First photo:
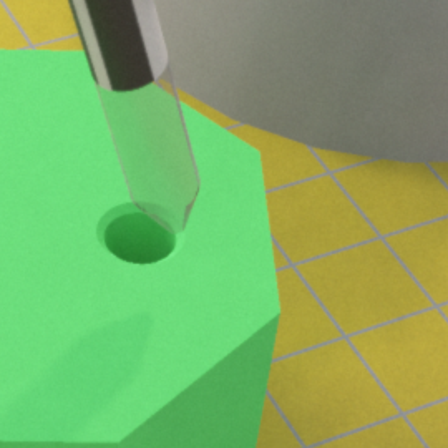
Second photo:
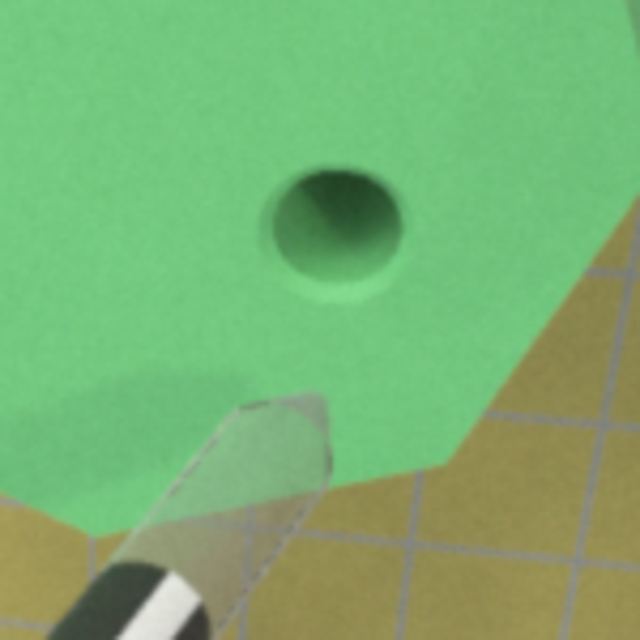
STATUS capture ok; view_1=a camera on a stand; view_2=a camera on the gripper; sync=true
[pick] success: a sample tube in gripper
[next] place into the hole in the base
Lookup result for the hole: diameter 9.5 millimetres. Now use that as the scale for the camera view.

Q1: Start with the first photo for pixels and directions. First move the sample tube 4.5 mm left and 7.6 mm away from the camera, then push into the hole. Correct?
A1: Not yet. Swing the sample tube's back end 15° right and 7° away from the camera, pivoting on its tip. Then make that move, and push it straight in.
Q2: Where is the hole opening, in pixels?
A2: x=140, y=232
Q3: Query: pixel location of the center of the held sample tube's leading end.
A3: x=176, y=227
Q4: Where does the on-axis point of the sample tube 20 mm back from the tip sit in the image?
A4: x=145, y=118
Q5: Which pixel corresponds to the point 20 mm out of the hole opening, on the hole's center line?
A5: x=151, y=116
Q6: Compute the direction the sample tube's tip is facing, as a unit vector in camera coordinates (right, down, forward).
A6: [0.24, 0.61, 0.76]
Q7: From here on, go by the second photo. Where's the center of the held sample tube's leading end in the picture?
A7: x=314, y=403
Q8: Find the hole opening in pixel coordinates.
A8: x=335, y=235
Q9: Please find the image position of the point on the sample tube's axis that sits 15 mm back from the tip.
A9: x=234, y=507
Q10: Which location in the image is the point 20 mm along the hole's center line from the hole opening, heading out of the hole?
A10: x=309, y=380
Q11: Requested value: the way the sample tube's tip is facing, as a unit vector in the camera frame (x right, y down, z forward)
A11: [0.49, -0.55, 0.68]
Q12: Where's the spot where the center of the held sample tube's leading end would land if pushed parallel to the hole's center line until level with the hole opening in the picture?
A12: x=326, y=337
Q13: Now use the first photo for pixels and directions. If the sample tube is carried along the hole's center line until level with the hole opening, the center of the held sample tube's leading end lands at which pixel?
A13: x=170, y=278
